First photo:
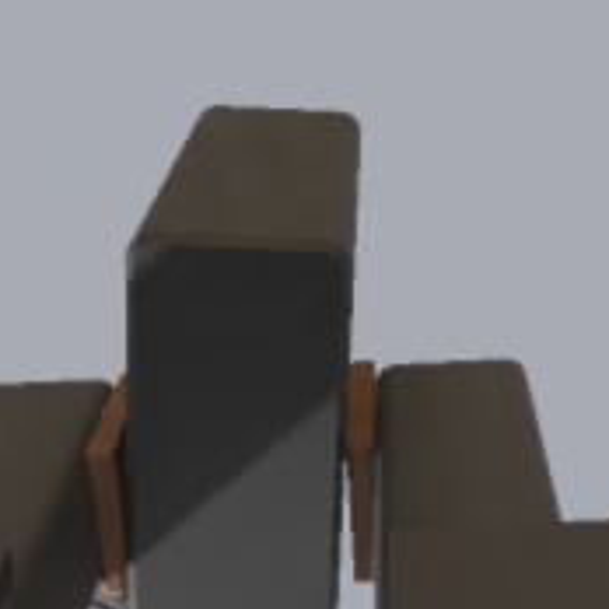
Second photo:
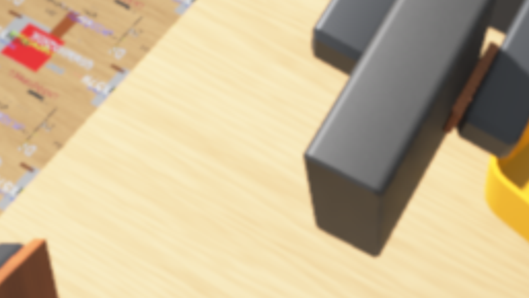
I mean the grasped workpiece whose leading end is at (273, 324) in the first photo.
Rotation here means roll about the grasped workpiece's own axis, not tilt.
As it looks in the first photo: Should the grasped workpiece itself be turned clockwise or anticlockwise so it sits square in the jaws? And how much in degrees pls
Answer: 6° anticlockwise
